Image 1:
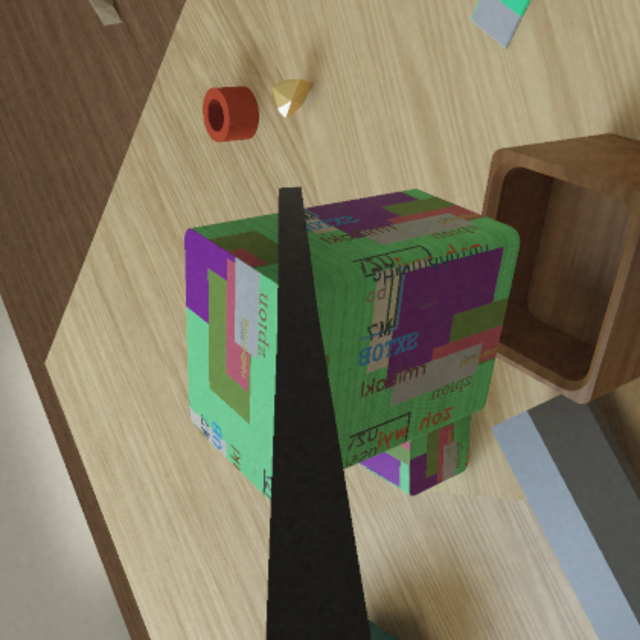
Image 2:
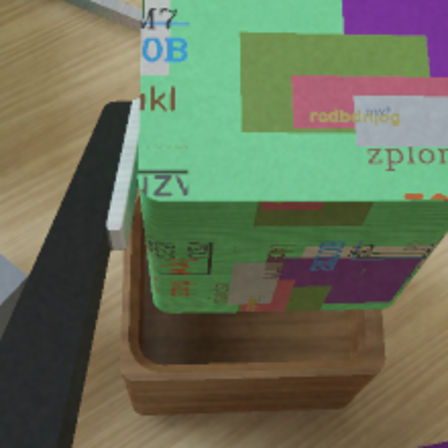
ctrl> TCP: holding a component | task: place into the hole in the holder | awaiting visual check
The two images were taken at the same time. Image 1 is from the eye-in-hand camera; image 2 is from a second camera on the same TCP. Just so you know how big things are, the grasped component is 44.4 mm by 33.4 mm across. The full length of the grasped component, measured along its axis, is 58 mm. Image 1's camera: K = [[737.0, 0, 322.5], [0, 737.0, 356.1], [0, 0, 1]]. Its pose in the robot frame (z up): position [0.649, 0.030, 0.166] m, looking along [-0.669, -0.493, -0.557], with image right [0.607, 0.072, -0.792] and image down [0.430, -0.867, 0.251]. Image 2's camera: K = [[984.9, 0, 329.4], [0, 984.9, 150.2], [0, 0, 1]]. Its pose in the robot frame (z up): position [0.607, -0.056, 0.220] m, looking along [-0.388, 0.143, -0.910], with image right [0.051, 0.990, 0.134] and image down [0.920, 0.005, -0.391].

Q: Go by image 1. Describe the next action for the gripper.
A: It's lined up and straight, so push it straight in.
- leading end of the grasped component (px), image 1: [446, 300]
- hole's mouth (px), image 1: [540, 276]
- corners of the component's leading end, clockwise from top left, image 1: [408, 185], [523, 231], [483, 414], [387, 353]
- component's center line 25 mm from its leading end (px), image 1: [363, 324]
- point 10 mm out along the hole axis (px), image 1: [515, 283]
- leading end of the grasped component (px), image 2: [274, 223]
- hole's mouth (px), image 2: [253, 273]
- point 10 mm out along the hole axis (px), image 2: [256, 260]
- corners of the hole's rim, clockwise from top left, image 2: [141, 192], [358, 192], [369, 358], [137, 363]
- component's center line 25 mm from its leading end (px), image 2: [286, 174]
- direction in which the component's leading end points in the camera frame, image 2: [-0.13, 0.39, 0.91]
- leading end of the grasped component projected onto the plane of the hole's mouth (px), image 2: [261, 276]
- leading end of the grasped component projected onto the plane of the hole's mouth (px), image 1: [543, 271]
